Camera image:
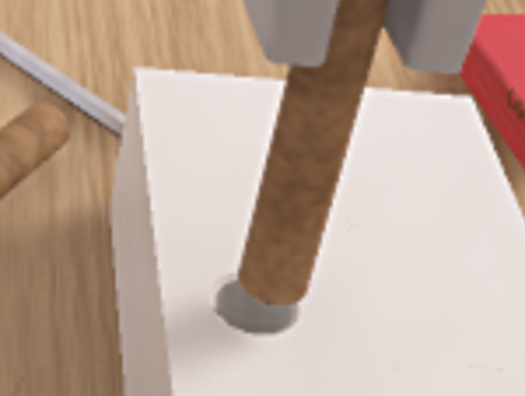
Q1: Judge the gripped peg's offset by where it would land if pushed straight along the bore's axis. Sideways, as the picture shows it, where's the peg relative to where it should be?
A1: Too far right
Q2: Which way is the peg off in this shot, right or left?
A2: It's off to the right.
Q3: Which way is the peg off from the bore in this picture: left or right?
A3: right
